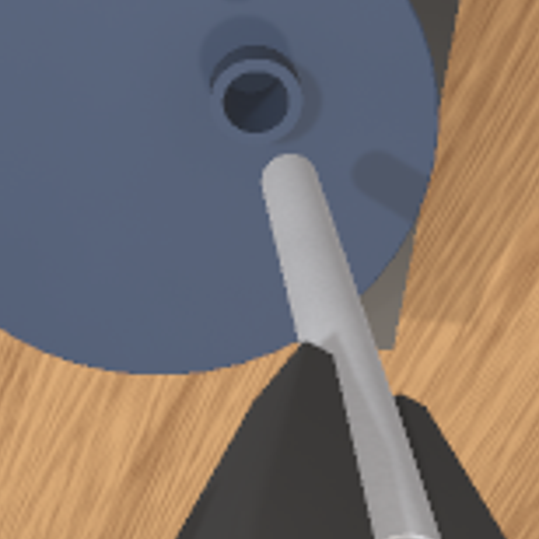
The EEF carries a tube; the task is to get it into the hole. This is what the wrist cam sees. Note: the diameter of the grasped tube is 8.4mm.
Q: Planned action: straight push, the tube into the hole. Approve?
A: Not yet. Swing the tube's back end 3° left, pivoting on its leading end. Move the tube 3.4 mm left and 4.2 mm to the near side. Then slide it straight in.
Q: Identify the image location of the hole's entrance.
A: (256, 102)
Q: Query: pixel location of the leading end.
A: (289, 180)
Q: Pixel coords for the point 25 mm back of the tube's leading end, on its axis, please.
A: (309, 250)
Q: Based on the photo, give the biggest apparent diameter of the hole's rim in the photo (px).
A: 67
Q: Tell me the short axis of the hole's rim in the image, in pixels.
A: 61
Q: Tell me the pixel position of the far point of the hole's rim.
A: (260, 132)
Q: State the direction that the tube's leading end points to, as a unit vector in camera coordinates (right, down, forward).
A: [-0.14, -0.57, 0.81]
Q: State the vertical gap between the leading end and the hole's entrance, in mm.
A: 25.1
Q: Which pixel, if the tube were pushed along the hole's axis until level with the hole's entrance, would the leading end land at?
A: (279, 122)
